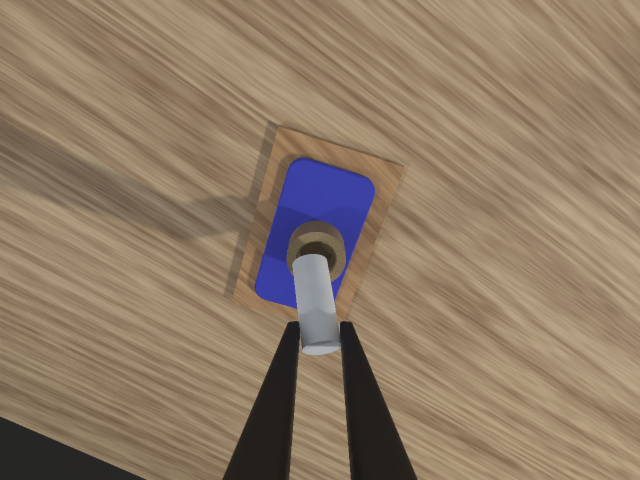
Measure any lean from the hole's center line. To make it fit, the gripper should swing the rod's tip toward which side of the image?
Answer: Right
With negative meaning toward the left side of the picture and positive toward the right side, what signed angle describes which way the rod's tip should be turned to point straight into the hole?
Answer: +9°
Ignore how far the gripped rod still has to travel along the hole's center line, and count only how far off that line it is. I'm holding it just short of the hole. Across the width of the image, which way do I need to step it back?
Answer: To the right.
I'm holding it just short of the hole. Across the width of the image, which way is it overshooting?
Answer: To the left.
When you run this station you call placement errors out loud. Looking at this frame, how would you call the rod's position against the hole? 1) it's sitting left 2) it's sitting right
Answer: 1
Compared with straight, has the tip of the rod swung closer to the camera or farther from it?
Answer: closer
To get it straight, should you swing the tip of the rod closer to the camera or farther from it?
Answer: farther
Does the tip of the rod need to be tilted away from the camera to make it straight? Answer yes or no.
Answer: yes
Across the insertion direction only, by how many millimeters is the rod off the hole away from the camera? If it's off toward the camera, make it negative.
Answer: -1.1 mm
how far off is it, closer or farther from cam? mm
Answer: closer, 1.1 mm
